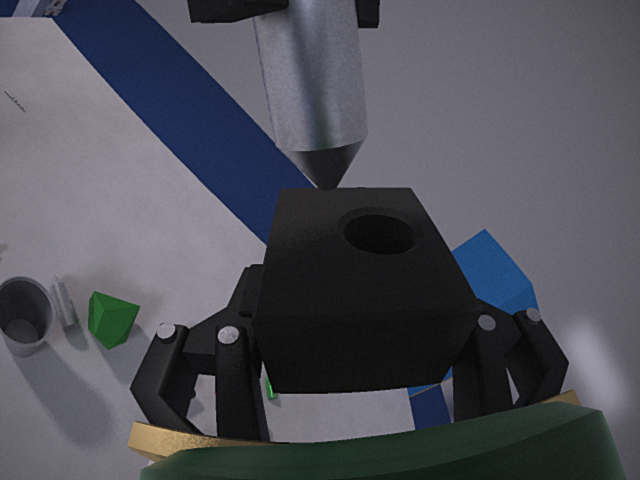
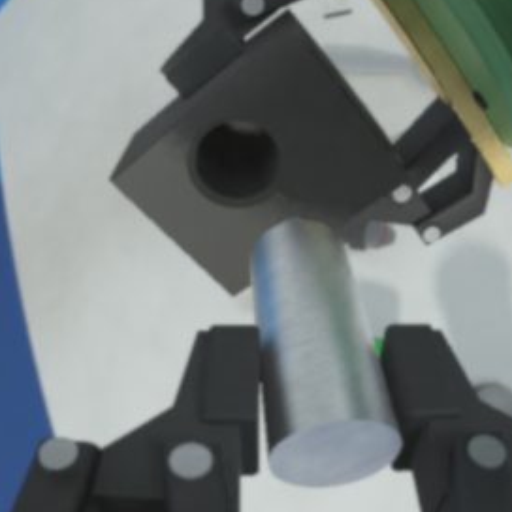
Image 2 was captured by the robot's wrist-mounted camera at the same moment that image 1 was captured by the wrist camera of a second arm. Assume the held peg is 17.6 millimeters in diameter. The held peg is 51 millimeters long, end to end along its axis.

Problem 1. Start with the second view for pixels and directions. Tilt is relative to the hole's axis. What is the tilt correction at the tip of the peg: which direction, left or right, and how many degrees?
Right, 4.1°
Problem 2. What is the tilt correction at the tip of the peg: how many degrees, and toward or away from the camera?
5.4° away from the camera
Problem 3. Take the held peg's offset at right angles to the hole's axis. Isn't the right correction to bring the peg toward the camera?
Yes
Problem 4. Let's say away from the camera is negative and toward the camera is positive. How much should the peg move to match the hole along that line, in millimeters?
+8 mm
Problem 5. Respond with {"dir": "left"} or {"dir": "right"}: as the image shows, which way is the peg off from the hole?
{"dir": "right"}
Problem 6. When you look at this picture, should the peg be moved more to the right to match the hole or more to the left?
left
